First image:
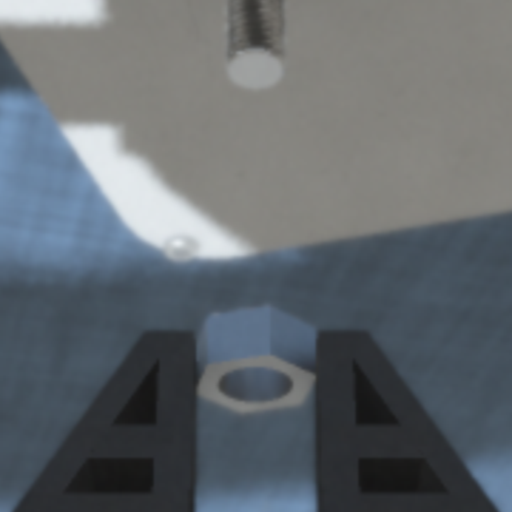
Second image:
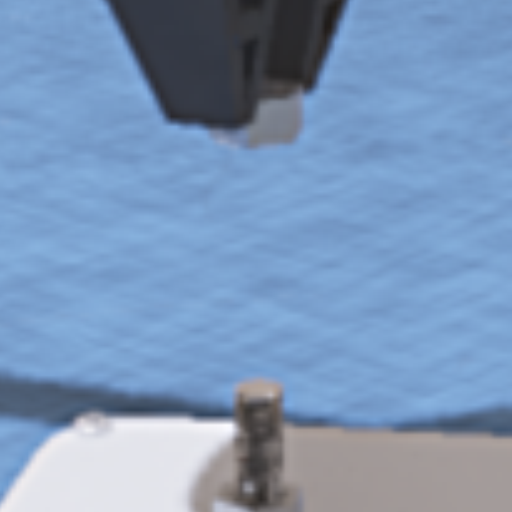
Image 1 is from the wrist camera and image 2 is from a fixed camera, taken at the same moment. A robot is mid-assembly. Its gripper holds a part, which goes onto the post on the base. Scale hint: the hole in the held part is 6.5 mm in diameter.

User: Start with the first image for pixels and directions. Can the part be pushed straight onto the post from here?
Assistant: Yes. It's lined up and straight, so push it straight on.
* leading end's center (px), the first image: [255, 334]
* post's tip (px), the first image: [255, 71]
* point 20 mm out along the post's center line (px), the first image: [255, 244]
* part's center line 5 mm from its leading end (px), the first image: [255, 384]
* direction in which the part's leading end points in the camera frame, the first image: [0.00, -0.88, 0.48]
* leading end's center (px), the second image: [256, 136]
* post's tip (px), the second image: [258, 387]
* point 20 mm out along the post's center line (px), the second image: [257, 218]
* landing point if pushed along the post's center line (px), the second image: [258, 387]
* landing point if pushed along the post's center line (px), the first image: [255, 71]
